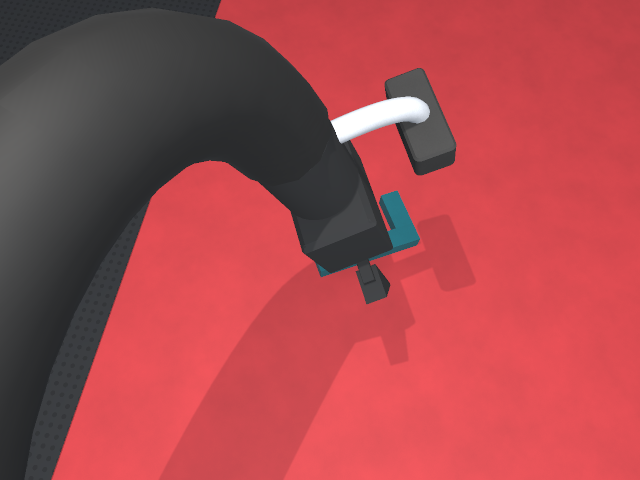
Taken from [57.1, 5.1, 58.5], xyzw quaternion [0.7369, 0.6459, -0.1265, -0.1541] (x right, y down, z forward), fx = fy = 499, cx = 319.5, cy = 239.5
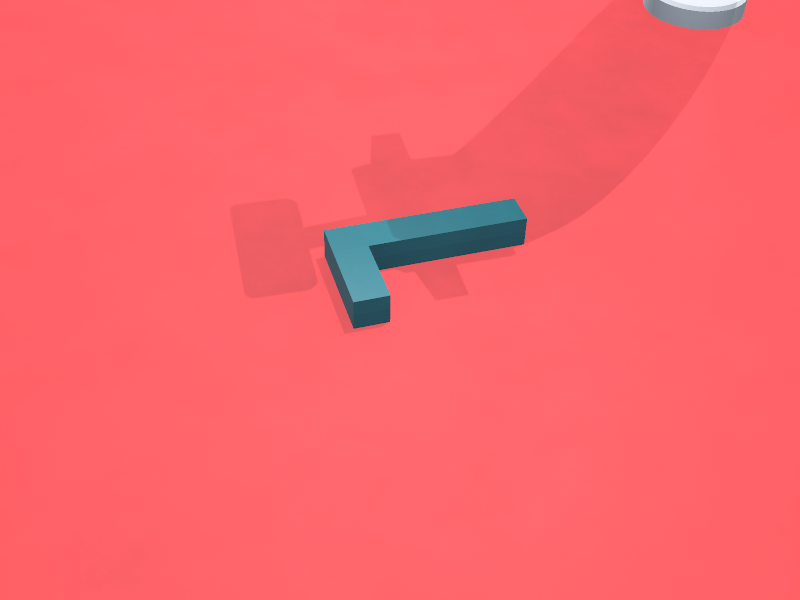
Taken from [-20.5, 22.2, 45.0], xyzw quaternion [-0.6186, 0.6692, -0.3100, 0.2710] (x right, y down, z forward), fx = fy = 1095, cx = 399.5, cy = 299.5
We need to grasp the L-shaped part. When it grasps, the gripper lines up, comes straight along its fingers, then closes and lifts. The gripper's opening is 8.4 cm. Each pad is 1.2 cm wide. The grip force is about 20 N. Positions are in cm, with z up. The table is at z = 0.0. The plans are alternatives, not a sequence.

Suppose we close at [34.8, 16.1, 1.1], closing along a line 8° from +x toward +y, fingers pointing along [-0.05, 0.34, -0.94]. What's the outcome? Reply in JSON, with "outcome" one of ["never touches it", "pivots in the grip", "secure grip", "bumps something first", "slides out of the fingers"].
{"outcome": "secure grip"}

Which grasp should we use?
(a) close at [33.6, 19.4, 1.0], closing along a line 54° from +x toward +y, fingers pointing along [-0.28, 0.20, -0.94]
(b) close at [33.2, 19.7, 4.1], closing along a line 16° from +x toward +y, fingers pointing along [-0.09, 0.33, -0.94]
(a)

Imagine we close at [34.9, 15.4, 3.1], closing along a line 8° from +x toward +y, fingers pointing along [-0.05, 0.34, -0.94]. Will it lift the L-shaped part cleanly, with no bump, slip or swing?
No

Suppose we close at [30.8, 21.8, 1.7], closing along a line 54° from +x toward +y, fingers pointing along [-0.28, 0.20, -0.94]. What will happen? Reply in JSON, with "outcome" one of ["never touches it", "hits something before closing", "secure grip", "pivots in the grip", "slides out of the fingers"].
{"outcome": "hits something before closing"}

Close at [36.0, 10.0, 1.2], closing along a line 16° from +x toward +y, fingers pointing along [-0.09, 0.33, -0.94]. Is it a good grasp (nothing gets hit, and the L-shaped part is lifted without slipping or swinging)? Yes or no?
Yes

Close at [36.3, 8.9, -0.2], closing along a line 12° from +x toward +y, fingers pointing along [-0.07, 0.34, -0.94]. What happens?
A finger hits the table on the way in.
